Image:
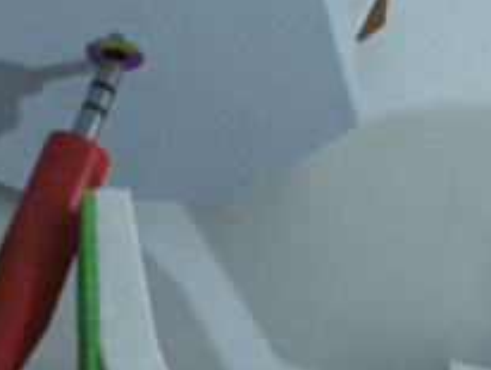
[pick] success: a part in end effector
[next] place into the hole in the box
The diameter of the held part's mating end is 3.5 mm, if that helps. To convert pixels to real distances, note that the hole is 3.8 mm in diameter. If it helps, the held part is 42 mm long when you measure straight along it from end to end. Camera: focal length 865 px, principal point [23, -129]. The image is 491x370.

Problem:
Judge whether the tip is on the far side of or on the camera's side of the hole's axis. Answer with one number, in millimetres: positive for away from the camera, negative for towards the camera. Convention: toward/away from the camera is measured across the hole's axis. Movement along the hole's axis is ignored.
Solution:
1.5

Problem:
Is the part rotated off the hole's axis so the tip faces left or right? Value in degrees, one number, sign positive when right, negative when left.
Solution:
11

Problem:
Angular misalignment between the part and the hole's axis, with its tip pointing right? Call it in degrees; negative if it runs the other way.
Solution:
11

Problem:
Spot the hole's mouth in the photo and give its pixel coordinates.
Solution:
[114, 54]

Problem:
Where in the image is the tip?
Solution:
[113, 63]

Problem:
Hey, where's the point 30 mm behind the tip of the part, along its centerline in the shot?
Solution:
[30, 268]

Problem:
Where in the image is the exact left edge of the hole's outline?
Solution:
[101, 52]

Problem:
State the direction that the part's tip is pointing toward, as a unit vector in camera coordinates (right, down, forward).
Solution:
[0.39, -0.66, 0.64]

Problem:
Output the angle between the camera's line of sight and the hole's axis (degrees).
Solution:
57°

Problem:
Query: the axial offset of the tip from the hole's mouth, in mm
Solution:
0.5 mm

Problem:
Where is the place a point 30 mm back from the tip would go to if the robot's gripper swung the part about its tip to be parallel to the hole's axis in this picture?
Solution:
[79, 283]

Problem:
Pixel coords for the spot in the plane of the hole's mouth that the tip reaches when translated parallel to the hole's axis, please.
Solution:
[113, 60]
